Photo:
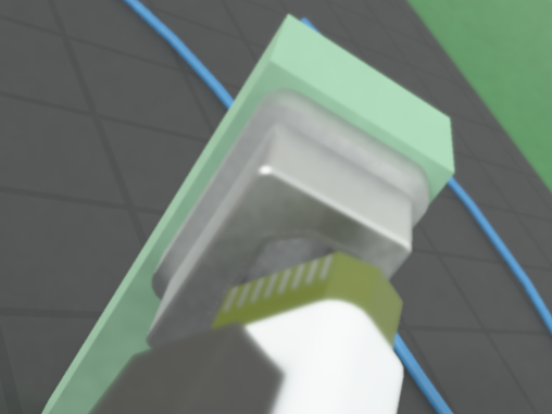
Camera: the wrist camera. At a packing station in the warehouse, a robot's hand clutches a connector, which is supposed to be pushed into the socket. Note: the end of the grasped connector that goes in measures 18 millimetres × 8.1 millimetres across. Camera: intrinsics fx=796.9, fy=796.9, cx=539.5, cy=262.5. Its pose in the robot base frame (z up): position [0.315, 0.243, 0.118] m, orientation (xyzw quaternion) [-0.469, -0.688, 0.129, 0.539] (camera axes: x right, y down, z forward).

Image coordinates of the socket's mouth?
(276, 298)

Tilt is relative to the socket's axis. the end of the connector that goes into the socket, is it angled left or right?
right

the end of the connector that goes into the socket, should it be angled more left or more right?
left

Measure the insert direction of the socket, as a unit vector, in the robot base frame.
[-0.99, -0.14, 0.00]

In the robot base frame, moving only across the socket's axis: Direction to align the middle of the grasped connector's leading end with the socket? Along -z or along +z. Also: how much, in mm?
-z, 6 mm

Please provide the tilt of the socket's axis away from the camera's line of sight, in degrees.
38°

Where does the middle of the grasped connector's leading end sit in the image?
(305, 297)

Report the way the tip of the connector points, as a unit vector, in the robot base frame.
[-0.99, -0.07, 0.12]

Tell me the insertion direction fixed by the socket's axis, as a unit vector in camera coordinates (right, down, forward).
[-0.13, -0.57, 0.81]

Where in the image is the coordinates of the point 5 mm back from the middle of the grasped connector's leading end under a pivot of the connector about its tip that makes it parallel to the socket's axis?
(300, 329)

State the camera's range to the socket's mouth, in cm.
9.3 cm

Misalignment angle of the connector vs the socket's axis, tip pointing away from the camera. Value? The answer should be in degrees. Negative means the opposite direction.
-5

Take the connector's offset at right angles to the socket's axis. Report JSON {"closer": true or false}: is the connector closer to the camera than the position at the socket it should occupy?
{"closer": true}

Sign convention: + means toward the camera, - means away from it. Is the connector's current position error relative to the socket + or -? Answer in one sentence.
The error is +.

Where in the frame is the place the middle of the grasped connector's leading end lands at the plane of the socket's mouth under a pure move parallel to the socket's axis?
(312, 262)

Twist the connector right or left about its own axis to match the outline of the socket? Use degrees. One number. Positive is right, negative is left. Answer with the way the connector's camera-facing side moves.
-29

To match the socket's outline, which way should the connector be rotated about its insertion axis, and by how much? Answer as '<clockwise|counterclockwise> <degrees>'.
counterclockwise 29

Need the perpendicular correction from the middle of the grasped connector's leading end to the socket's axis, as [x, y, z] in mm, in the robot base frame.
[0.1, -0.8, -6.4]

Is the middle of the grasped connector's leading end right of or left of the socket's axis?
right

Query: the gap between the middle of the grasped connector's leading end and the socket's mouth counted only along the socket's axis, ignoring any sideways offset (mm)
6 mm

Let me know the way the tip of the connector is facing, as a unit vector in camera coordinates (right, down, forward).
[0.00, -0.62, 0.78]

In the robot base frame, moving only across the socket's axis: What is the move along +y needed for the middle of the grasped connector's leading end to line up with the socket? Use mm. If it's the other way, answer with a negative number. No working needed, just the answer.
-1

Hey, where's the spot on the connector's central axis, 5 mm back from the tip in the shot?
(293, 331)
